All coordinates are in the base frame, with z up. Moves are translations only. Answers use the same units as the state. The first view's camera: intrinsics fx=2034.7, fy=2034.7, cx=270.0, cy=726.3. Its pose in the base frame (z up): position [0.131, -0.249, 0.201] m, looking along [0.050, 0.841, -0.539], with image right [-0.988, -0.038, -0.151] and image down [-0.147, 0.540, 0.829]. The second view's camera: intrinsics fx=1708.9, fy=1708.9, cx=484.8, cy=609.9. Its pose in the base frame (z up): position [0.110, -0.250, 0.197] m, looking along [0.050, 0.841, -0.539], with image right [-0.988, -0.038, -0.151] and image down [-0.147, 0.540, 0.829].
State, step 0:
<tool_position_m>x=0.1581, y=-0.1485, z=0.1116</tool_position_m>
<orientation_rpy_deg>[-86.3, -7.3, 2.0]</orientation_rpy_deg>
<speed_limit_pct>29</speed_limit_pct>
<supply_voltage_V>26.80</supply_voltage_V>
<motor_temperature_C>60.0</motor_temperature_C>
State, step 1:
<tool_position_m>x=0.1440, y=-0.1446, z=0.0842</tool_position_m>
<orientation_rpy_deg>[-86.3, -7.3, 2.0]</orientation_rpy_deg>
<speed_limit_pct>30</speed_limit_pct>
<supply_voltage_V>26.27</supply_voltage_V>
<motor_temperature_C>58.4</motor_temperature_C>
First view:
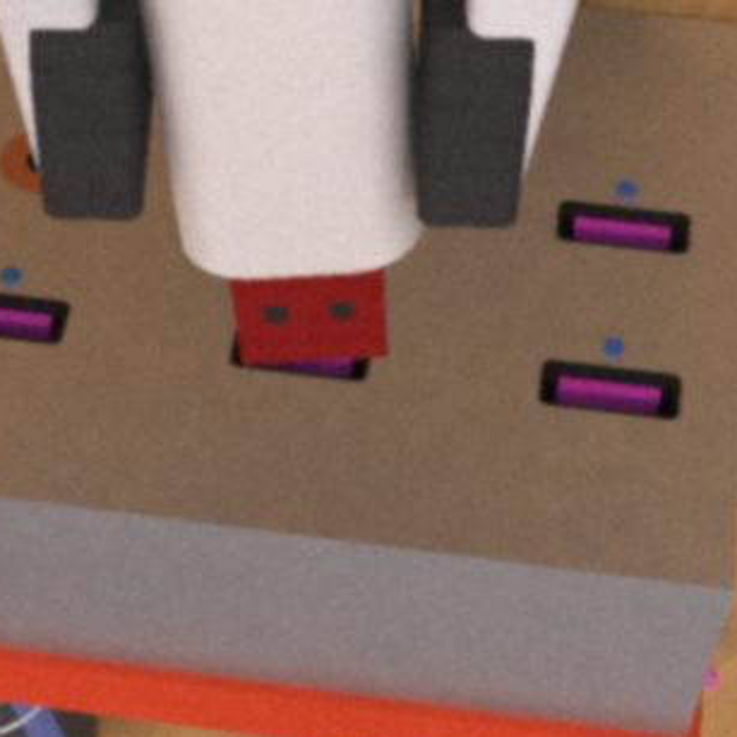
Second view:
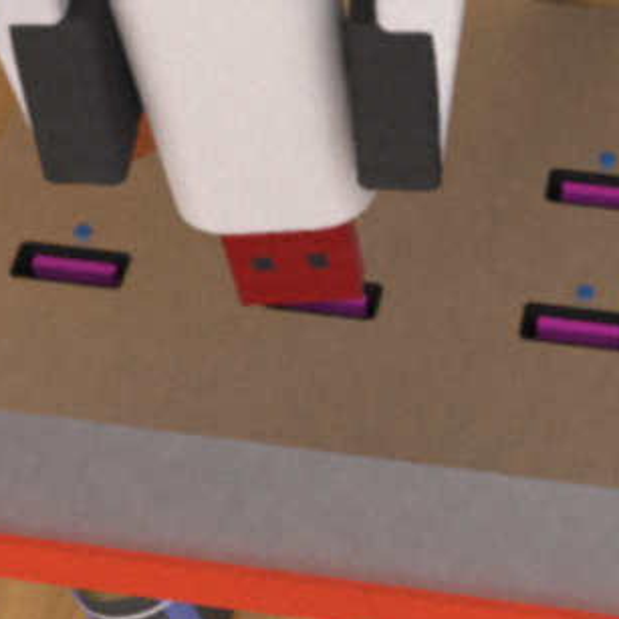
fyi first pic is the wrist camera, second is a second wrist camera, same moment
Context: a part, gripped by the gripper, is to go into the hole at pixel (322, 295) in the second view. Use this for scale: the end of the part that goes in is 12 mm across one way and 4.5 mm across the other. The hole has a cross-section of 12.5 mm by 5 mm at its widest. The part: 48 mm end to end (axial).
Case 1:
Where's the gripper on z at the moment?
0.0842 m
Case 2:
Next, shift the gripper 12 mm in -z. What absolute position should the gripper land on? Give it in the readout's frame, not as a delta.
x=0.1440, y=-0.1446, z=0.0722
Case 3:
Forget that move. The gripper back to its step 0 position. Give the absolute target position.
x=0.1581, y=-0.1485, z=0.1116
